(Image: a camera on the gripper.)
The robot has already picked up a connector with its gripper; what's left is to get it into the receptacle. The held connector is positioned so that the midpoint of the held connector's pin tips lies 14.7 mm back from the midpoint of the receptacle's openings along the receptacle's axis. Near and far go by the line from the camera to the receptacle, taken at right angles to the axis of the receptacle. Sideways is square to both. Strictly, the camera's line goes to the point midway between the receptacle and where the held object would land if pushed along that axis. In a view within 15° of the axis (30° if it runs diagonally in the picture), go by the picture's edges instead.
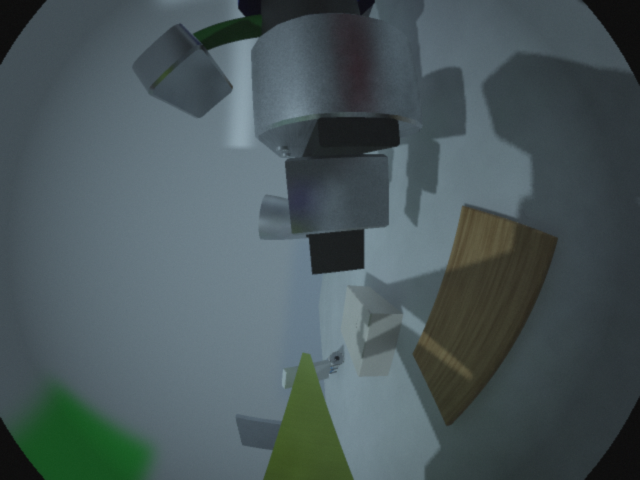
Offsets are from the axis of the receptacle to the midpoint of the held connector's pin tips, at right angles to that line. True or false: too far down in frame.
True
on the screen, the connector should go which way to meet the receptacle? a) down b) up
b
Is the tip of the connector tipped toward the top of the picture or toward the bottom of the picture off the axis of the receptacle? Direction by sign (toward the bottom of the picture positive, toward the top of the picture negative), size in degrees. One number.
-12
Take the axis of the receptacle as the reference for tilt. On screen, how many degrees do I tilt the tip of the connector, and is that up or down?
12°, down
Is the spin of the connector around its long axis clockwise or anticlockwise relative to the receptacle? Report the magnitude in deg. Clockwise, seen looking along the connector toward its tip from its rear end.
Can't tell exactly from this view: somewhere between 26 degrees clockwise and 8 degrees anticlockwise. A closer look or another angle would help.
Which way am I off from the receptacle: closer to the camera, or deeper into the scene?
Closer to the camera.
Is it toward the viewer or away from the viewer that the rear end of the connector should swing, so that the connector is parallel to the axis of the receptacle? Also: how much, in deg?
27 degrees away
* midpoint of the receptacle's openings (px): [357, 321]
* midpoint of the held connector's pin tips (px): [337, 366]
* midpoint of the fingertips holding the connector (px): [301, 369]
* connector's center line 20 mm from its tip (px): [307, 373]
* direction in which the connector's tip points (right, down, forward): [0.84, 0.09, 0.53]
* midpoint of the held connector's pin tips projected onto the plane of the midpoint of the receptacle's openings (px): [362, 366]
